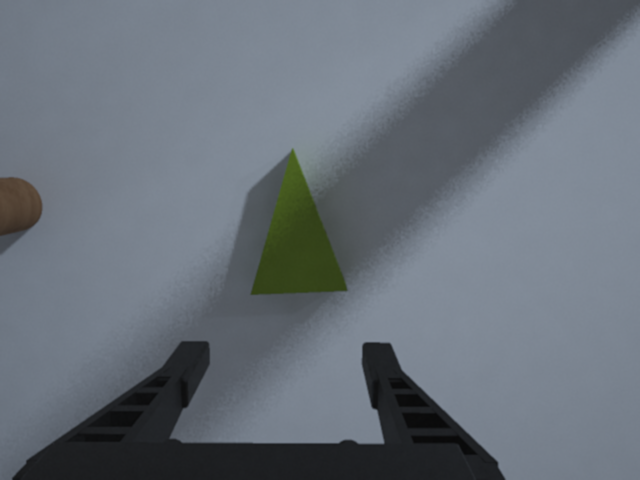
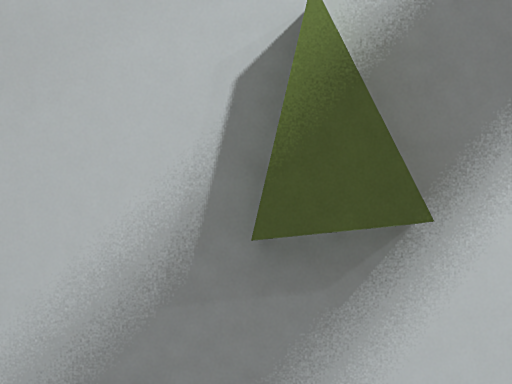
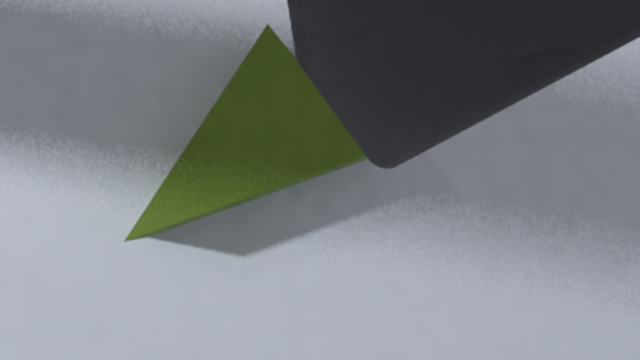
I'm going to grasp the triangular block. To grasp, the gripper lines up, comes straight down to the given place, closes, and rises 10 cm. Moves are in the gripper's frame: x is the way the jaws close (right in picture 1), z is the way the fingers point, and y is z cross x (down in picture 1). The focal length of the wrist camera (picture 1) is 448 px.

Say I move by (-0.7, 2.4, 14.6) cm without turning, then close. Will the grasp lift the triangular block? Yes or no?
No

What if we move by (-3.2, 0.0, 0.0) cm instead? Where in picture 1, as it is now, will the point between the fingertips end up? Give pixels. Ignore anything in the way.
(198, 353)

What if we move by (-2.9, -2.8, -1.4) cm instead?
(194, 290)

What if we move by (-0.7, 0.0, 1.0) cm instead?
(269, 343)

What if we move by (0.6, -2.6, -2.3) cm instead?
(300, 306)

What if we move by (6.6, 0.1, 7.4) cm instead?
(418, 297)

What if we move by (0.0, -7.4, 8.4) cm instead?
(296, 154)

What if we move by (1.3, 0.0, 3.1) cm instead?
(321, 324)

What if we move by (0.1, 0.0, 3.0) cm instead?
(293, 325)
